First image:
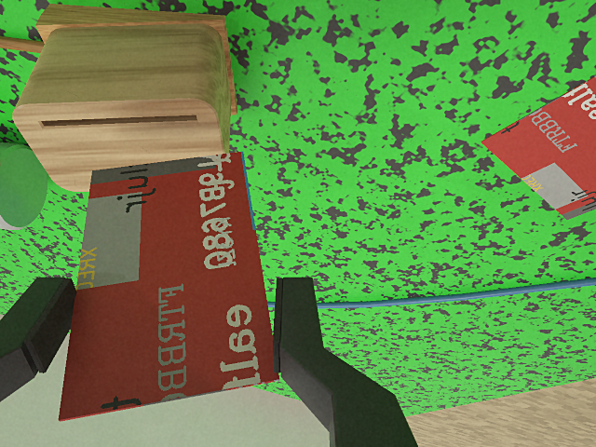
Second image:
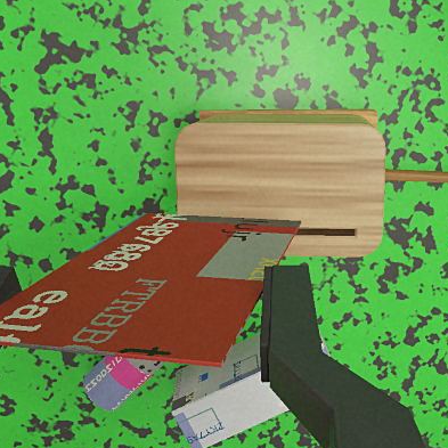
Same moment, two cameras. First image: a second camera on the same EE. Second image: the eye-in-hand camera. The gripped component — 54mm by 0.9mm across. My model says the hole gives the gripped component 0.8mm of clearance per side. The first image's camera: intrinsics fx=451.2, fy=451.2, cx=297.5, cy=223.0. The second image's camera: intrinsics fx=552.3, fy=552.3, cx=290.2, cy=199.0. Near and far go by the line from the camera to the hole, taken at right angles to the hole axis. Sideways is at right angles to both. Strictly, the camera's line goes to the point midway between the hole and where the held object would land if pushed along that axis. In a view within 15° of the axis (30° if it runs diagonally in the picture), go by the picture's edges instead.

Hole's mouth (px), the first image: (119, 122)
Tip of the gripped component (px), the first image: (169, 161)
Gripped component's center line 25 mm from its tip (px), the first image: (169, 213)
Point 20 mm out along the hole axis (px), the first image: (109, 162)
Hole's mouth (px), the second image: (276, 232)
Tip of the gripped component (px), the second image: (220, 217)
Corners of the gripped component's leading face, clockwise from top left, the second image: (148, 213), (297, 220), (297, 223), (148, 215)
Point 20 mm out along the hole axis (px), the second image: (271, 249)
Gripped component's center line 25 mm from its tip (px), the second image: (194, 242)
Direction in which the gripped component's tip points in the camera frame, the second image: [0.18, -0.25, 0.95]
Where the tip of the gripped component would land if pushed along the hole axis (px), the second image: (227, 208)
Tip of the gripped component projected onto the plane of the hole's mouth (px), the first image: (173, 136)

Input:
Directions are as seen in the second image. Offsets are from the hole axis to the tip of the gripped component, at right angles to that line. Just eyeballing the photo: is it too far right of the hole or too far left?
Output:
It's too far left.

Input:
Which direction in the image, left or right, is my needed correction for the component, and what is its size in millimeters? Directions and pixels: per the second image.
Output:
Right, 19.2 mm

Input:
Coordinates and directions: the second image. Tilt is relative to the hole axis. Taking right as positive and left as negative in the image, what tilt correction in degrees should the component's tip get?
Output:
-5°

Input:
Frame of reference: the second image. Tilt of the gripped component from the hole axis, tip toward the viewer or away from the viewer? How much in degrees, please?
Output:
5 degrees toward

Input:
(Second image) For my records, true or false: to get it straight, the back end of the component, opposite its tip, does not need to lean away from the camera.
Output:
True

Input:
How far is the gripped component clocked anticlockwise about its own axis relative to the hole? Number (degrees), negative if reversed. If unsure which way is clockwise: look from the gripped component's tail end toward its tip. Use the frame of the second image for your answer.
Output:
0

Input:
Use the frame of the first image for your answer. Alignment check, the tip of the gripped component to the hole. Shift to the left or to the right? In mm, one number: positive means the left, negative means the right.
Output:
19.2

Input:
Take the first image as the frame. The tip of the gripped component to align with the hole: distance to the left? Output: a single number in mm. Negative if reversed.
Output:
19.2

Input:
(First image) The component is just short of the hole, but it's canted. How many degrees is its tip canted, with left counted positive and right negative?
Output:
+6°

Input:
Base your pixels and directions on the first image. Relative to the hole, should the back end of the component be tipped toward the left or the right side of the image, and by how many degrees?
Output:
Toward the left side, 6 degrees

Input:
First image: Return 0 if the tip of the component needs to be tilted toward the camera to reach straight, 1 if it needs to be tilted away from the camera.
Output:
0

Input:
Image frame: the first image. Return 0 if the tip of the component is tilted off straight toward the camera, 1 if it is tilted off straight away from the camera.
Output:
1
